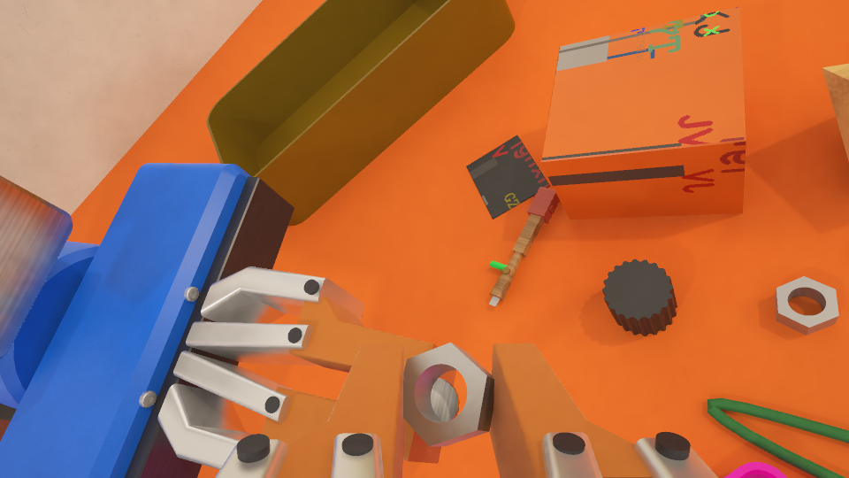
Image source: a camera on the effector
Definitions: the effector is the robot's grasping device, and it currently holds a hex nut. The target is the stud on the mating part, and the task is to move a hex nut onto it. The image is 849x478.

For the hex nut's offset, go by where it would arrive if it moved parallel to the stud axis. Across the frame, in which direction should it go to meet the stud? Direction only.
left
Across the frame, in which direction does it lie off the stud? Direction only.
right
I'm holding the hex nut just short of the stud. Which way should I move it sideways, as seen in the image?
Left.
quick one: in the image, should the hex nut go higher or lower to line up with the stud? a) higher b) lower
b
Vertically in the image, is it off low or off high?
High
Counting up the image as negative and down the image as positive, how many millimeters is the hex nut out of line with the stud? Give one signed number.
-1 mm
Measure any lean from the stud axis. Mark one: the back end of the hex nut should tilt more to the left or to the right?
right
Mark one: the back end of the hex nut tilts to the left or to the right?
left
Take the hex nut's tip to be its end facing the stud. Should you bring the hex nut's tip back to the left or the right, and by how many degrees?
The left, 22°
